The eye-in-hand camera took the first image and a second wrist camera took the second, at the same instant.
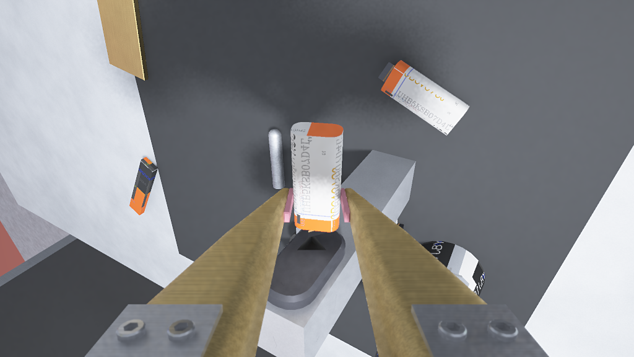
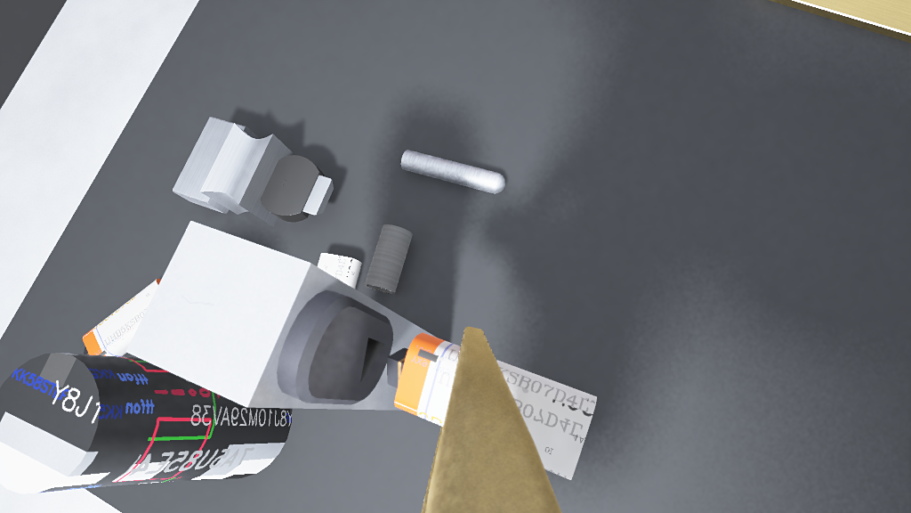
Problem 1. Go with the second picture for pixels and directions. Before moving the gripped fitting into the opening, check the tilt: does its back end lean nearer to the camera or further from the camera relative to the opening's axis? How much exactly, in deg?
0°
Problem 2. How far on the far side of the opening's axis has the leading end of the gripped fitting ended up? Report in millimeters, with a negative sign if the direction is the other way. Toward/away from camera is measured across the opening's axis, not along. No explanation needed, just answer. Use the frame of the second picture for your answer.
4.9
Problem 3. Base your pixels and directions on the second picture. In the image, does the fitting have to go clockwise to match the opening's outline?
Yes.
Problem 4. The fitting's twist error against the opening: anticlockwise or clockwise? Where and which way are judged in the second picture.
The twist error is anticlockwise.
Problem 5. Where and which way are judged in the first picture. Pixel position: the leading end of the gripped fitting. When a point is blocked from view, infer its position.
[317, 230]
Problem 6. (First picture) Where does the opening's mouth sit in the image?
[311, 244]
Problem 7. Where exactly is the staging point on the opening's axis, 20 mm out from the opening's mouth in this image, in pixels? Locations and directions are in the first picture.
[311, 210]
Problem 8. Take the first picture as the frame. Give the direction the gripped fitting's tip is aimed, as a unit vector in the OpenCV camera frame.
[0.00, 0.83, 0.56]
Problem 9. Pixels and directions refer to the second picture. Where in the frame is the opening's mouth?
[371, 354]
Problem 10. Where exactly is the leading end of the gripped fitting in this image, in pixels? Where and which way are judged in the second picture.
[392, 362]
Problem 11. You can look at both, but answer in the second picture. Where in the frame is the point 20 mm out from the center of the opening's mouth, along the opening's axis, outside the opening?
[440, 381]
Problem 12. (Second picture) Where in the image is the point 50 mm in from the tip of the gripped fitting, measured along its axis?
[572, 433]
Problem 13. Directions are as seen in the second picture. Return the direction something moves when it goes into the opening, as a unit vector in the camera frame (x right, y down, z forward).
[-0.92, -0.29, 0.27]
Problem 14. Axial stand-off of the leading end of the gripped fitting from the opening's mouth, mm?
4.7 mm
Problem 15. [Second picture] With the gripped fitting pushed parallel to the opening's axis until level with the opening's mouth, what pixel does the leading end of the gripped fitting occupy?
[377, 356]
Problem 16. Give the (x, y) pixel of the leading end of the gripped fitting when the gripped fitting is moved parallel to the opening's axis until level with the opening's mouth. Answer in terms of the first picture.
[317, 237]
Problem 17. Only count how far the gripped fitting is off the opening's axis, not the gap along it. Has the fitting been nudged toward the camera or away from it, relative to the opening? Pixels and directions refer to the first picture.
Away from it
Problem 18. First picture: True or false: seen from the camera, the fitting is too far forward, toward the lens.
False
